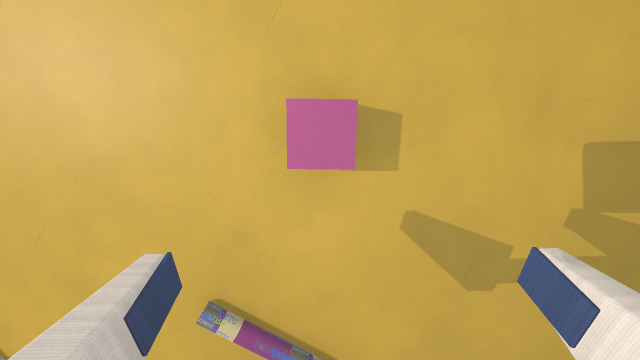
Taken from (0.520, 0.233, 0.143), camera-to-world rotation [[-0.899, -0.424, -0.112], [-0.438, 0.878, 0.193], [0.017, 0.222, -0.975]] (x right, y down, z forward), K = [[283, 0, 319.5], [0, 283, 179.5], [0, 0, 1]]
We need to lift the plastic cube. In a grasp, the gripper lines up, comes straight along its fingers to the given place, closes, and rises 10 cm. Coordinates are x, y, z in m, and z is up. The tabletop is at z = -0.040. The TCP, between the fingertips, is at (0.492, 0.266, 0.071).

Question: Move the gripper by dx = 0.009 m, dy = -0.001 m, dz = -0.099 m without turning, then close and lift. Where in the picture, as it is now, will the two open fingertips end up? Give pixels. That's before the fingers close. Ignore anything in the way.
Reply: (240, 177) and (398, 175)

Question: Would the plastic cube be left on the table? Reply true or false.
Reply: true

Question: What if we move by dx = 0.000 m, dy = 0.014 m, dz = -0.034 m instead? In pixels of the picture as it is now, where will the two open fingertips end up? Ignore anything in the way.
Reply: (205, 252) and (444, 249)

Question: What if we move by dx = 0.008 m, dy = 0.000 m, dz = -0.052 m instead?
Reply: (214, 202) and (428, 199)

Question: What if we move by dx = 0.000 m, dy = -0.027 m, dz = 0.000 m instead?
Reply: (212, 185) and (581, 181)

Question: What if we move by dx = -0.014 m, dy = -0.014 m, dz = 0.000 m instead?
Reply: (242, 248) and (591, 243)
